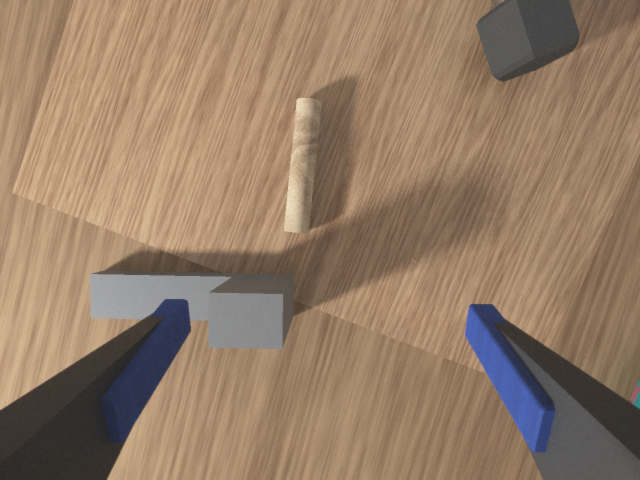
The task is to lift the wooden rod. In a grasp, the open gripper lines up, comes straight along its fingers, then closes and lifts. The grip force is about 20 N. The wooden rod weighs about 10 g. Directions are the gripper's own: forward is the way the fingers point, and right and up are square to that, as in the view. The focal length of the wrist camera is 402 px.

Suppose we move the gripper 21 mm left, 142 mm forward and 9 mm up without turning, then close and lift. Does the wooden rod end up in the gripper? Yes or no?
No
